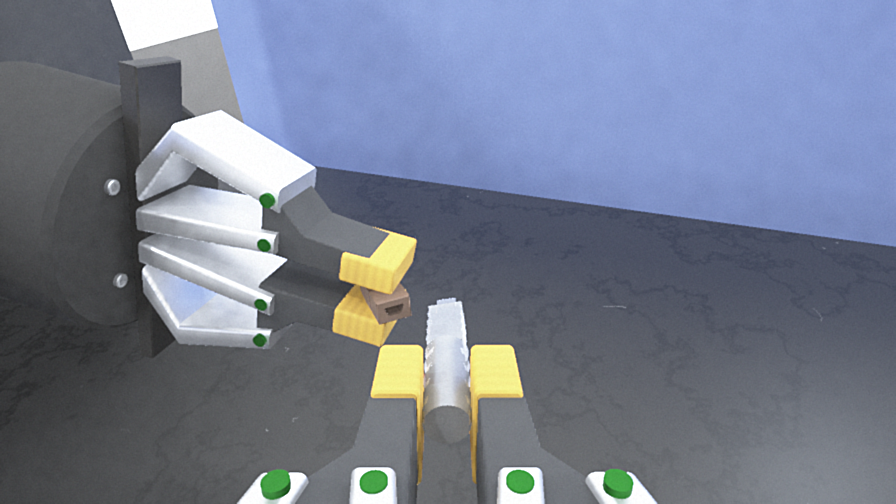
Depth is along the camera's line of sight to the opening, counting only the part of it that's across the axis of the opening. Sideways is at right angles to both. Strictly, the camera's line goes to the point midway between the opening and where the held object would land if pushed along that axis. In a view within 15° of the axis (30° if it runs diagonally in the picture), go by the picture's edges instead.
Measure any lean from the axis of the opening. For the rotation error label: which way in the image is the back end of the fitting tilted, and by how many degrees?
Left, 19°

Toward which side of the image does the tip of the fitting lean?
Right

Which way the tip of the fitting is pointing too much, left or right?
It points too much to the right.

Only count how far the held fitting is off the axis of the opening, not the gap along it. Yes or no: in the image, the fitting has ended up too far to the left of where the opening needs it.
No
